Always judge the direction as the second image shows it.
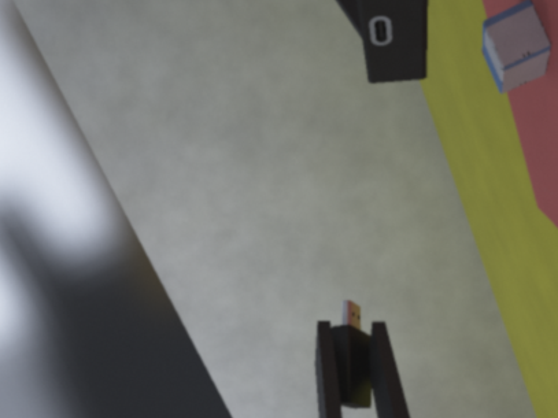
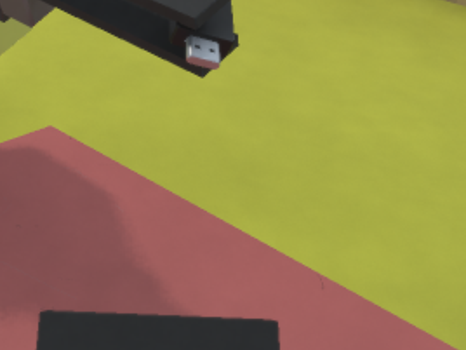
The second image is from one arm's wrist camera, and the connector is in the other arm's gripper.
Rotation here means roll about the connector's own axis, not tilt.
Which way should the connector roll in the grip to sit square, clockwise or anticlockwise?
Anticlockwise
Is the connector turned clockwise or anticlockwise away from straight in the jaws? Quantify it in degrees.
Clockwise, 29°
